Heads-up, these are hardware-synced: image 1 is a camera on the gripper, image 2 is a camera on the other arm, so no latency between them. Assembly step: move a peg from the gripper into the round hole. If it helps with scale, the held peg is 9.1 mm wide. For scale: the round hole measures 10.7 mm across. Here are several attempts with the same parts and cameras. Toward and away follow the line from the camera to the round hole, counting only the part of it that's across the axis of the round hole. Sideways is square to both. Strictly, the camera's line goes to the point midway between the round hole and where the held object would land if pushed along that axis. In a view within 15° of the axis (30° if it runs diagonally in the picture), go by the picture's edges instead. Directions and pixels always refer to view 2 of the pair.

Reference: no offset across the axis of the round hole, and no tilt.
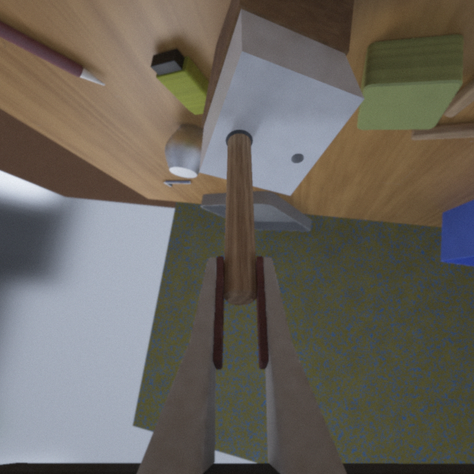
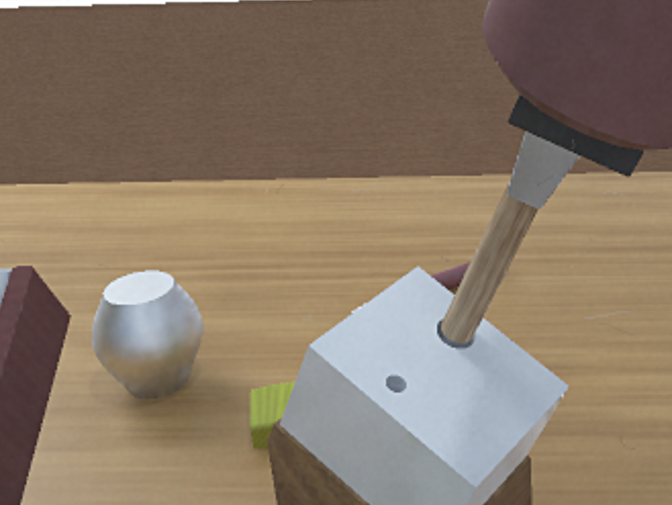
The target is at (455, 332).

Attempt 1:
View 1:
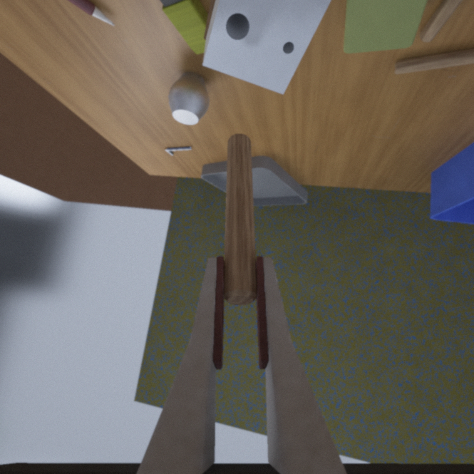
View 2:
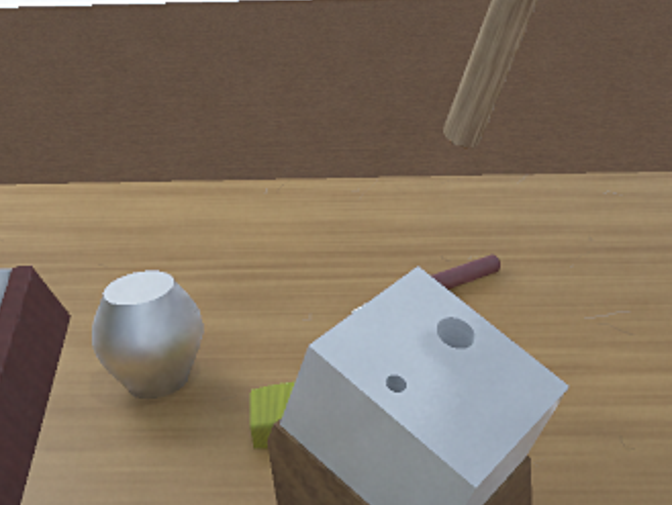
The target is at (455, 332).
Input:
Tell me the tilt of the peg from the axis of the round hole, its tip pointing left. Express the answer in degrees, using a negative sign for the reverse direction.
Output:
-1

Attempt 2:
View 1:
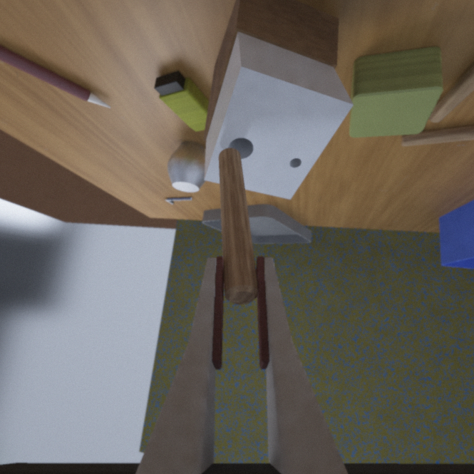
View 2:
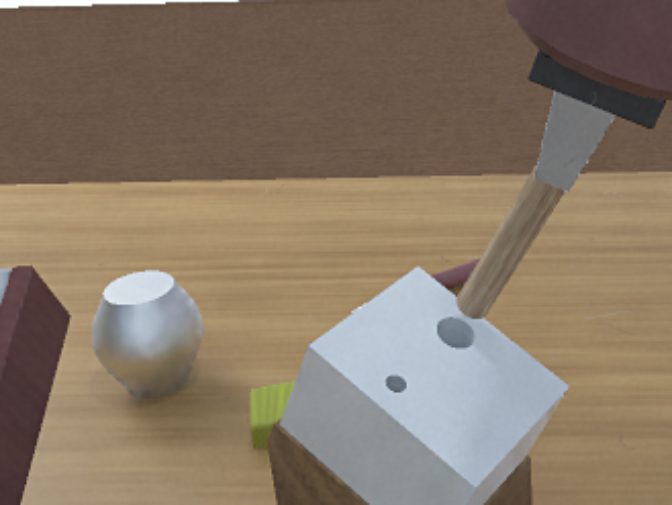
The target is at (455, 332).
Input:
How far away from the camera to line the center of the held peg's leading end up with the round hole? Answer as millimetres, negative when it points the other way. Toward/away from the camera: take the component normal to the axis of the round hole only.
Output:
-4.9
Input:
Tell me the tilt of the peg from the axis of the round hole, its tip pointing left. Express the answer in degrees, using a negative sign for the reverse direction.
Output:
4

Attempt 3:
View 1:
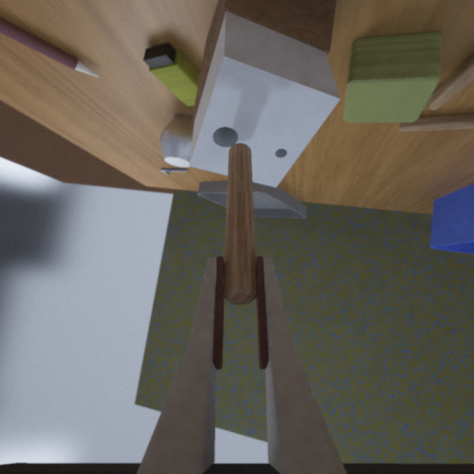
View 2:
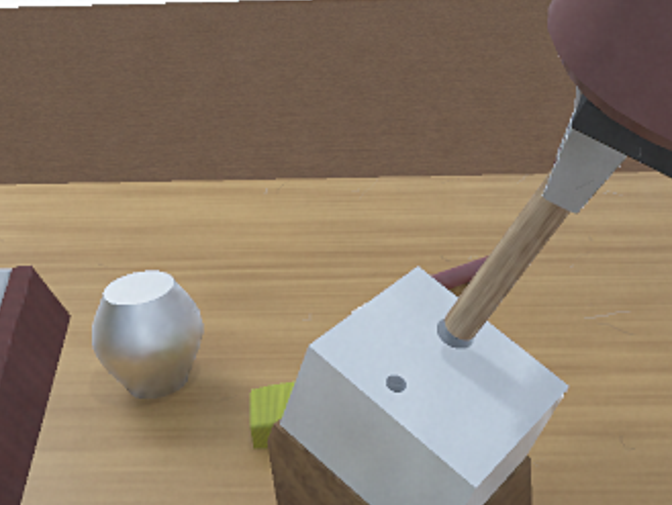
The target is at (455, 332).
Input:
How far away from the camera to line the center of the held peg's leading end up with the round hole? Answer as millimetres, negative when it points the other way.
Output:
6.0
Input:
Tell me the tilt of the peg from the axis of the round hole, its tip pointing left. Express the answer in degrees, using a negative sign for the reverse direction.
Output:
8

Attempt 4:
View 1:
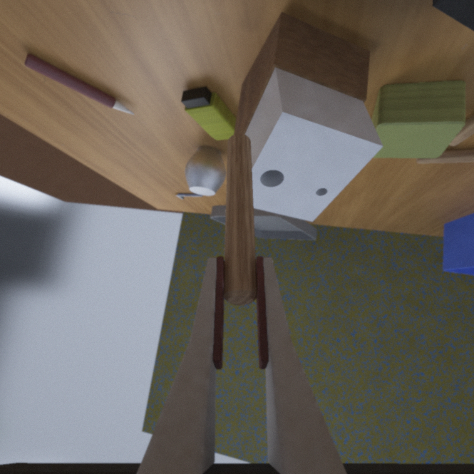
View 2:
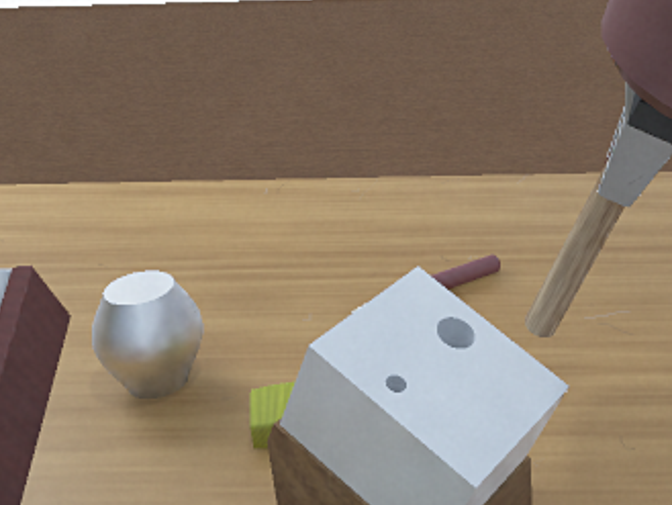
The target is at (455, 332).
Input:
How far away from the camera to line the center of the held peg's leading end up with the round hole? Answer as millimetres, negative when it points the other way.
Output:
-16.8
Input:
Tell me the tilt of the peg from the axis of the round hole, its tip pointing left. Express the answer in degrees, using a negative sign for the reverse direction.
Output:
-1
